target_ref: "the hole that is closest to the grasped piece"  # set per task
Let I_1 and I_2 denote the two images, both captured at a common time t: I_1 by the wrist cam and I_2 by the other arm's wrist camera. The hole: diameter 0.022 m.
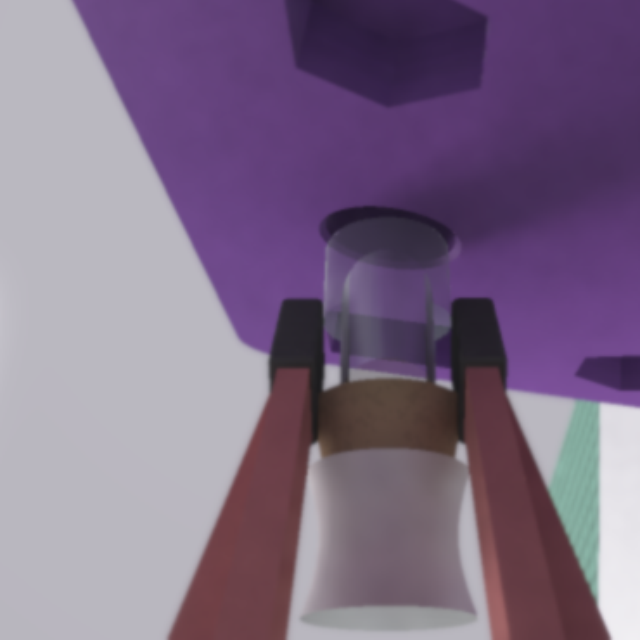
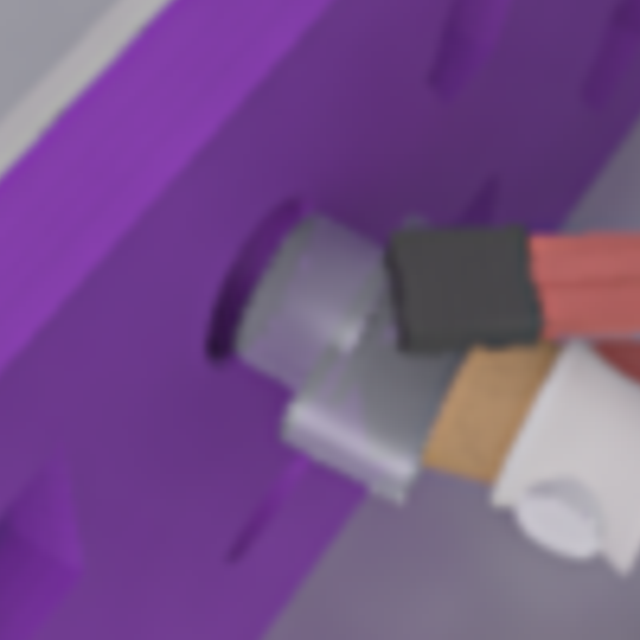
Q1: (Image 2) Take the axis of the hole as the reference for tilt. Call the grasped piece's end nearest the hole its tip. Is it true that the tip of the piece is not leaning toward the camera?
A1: No
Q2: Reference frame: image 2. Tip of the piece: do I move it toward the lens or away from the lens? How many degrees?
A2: Away from the lens, 10°
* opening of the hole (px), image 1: (389, 239)
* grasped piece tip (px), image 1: (387, 247)
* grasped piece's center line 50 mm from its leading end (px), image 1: (388, 583)
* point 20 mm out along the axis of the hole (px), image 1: (371, 356)
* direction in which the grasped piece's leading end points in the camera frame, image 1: [0.00, -0.81, 0.59]
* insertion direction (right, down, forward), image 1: [0.14, -0.85, 0.51]
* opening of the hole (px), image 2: (260, 283)
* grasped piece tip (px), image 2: (275, 284)
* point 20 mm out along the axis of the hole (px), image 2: (397, 354)
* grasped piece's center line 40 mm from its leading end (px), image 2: (563, 434)
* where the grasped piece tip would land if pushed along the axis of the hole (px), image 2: (264, 278)
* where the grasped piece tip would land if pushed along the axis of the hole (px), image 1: (388, 237)
